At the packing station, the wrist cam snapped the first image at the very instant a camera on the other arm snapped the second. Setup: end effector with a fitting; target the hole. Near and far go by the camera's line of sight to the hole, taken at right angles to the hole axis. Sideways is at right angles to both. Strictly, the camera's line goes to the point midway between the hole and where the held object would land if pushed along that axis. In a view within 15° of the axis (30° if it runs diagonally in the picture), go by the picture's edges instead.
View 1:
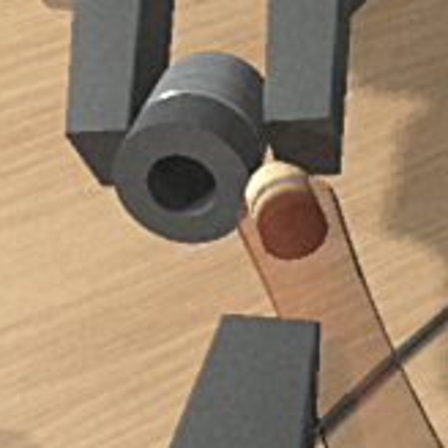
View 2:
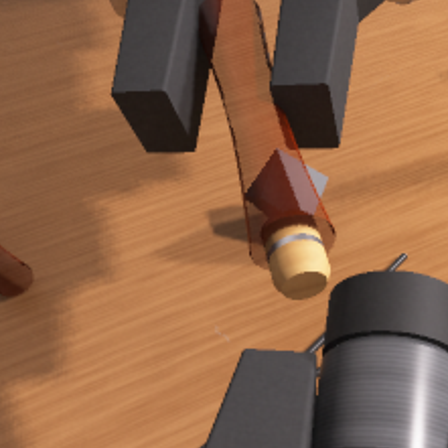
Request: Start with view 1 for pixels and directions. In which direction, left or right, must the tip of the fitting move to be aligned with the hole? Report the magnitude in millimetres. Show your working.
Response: Leading end at (275, 184), hole at (182, 186)
Gap along the axis ≈ 1.3 mm
Pushed straight in, it lands at (277, 179)
Its miss has a component of 86.9 px right
Scale that way ≈ 7.69 px/mm
Offset = 86.9 / 7.69 = 11.3 mm
Answer: 11.3 mm left

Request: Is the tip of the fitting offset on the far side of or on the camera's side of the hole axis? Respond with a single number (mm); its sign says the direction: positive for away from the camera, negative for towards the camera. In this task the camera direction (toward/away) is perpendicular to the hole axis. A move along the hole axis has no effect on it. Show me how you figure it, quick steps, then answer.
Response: View 1: leading end at (275, 184), hole at (182, 186)
View 2: leading end at (304, 286), hole at (396, 305)
Let g be the gap along the axis, d the offset away from view 1's camera, and s the offset to the right in view 1
s ≈ 11.3 mm
In view 1 it looks -5.2 mm out along the axis: 0.57 g + 0.82 d - 0.07 s = -5.2
In view 2 it looks 1.8 mm out along the axis: 0.88 g - 0.44 d - 0.18 s = 1.8
Solving: g = 1.2 mm, d = -6.2 mm
Answer: -6.2

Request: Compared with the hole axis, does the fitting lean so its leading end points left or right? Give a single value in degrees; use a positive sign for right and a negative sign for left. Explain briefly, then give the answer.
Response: Leading end at (275, 184)
30 mm back along its center line: (339, 343)
If it were straight, that would be at (231, 339)
The difference has a component of 103.2 px right
At about 9.72 px/mm, that's 103.2 / 9.72 = 10.6 mm
Its back end leans asin(10.6 / 30) = 21° that way, so its leading end points left
Answer: -21

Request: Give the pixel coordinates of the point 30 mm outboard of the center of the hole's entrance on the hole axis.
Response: (115, 335)

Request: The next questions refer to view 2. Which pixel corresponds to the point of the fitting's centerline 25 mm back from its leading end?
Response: (268, 161)

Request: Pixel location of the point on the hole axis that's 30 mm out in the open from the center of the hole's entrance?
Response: (407, 141)

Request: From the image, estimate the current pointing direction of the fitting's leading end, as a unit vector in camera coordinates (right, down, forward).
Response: [0.25, 0.82, -0.52]

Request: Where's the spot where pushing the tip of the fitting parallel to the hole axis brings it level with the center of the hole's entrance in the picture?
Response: (303, 294)

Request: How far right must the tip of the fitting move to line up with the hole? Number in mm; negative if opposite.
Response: 12.9
